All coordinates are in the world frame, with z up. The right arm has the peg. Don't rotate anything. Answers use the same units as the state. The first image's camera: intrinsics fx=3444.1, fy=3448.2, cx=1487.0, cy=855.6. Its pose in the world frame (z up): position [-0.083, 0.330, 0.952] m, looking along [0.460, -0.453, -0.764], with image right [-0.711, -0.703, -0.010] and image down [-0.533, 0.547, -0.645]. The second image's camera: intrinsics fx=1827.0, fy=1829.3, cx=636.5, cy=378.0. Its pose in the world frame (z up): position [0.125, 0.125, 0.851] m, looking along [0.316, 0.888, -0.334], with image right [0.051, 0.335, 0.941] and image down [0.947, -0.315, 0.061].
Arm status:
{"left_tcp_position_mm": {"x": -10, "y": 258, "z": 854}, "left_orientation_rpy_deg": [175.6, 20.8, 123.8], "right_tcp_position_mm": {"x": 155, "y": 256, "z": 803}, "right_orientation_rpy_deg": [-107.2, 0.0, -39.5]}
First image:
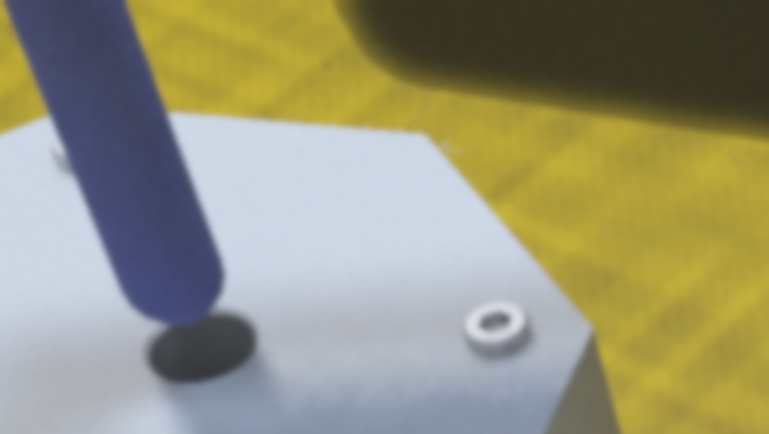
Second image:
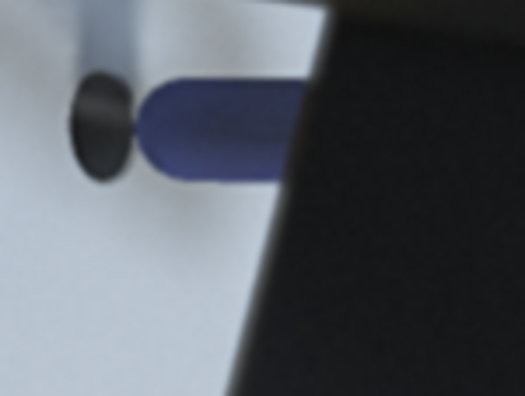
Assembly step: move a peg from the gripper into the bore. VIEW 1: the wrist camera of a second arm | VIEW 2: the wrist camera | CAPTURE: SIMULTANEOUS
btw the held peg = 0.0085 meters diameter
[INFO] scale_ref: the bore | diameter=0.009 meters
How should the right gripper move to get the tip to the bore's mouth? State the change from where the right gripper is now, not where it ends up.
{"x": 0, "y": 0, "z": -4}
